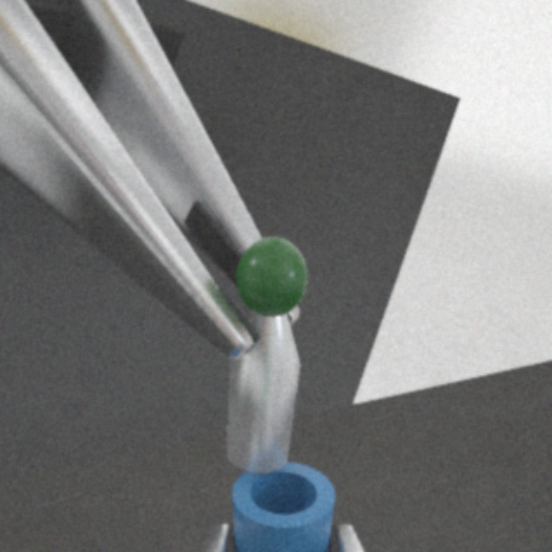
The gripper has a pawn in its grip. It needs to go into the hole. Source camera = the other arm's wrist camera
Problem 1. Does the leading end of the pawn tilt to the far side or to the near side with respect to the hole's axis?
Near side
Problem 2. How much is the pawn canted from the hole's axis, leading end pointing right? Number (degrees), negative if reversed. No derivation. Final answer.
-4.3
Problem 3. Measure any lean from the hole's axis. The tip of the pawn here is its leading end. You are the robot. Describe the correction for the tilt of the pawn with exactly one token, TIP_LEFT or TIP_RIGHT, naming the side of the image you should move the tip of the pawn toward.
TIP_RIGHT
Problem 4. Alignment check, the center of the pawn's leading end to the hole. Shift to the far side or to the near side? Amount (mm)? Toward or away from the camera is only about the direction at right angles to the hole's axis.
14.9 mm to the near side
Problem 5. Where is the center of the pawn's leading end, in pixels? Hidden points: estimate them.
[257, 457]
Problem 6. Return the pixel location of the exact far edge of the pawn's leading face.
[258, 442]
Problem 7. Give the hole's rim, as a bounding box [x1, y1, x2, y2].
[250, 472, 317, 514]
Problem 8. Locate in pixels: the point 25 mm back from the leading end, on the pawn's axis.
[264, 372]
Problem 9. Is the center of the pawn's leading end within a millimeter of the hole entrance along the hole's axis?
Yes
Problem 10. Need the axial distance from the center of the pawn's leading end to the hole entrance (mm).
0.8
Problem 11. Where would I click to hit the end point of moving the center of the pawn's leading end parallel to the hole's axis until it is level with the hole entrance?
[257, 459]
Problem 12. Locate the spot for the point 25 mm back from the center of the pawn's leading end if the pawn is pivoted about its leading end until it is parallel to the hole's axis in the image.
[256, 374]
